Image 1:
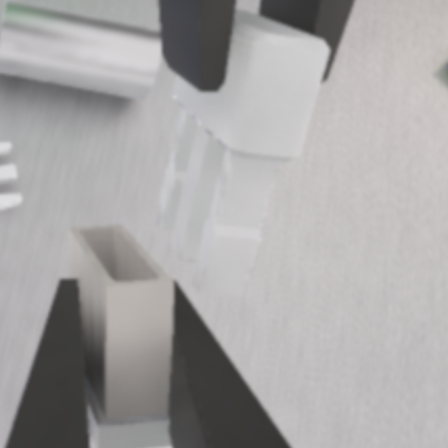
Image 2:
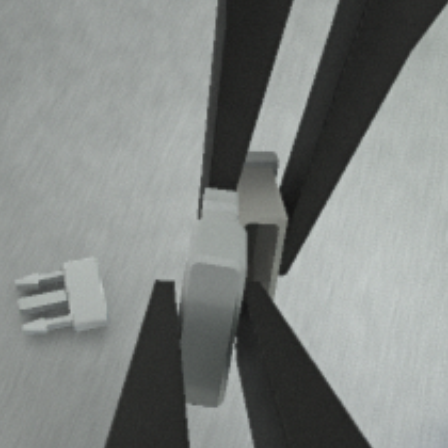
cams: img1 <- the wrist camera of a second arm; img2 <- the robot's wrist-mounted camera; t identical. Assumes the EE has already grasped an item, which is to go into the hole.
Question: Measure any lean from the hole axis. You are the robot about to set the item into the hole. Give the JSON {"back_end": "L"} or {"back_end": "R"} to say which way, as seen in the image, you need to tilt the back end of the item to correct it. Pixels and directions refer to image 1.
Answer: {"back_end": "L"}
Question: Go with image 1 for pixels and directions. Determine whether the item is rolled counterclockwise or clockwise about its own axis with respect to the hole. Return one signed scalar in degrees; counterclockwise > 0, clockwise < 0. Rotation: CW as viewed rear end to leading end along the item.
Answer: -3
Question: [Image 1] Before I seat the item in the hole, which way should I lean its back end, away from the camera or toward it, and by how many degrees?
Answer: Away from the camera, by 5 degrees.
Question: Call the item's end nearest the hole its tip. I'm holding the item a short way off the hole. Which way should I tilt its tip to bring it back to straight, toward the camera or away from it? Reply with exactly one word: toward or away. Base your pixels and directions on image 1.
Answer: toward
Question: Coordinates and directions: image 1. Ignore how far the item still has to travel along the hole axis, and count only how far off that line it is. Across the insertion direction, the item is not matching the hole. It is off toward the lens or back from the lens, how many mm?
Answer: Toward the lens, 6 mm.
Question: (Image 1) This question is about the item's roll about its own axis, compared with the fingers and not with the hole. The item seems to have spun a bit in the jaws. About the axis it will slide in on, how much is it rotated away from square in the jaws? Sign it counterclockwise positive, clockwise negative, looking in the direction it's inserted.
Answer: -5°
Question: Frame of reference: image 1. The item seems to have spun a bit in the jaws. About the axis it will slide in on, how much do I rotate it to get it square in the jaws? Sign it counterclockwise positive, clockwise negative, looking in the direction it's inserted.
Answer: 5°
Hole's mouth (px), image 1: (115, 251)
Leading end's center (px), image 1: (194, 255)
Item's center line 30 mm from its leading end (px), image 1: (241, 67)
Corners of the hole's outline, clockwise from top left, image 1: (77, 229), (116, 227), (161, 279), (113, 282)
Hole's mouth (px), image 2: (254, 273)
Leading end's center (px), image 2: (214, 239)
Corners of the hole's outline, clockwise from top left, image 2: (244, 222), (279, 224), (264, 319), (231, 317)
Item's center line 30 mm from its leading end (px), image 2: (207, 316)
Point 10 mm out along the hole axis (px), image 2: (261, 302)
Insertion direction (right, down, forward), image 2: [0.04, -0.52, 0.85]
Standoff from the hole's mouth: 0.002 m
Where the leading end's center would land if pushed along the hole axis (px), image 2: (213, 234)
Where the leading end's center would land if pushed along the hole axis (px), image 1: (194, 268)
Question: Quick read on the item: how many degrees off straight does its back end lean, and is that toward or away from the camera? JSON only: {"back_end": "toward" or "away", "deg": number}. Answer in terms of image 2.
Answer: {"back_end": "toward", "deg": 10}
